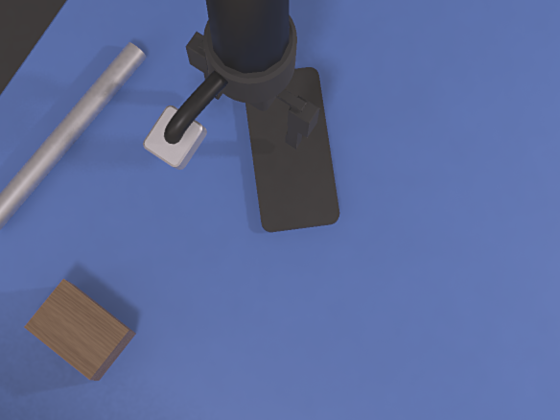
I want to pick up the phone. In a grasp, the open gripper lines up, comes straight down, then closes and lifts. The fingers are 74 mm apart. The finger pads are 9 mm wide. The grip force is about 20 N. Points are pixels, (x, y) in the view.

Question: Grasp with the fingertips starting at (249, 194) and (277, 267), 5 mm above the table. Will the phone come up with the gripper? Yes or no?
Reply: No
